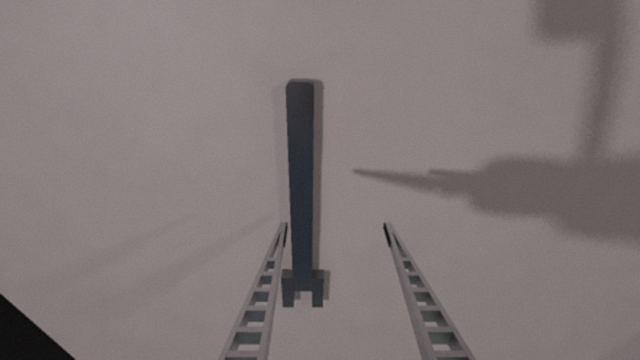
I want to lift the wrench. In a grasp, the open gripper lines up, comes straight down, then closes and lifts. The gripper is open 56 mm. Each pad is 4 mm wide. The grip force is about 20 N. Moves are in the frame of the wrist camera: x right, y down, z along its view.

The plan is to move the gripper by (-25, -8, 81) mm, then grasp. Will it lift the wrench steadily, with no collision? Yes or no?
Yes

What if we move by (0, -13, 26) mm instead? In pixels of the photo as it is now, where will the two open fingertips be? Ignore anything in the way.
(291, 199) and (375, 199)

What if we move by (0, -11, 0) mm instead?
(287, 206) and (383, 206)

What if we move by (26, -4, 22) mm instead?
(330, 214) and (415, 214)

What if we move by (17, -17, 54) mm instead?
(317, 191) and (390, 191)
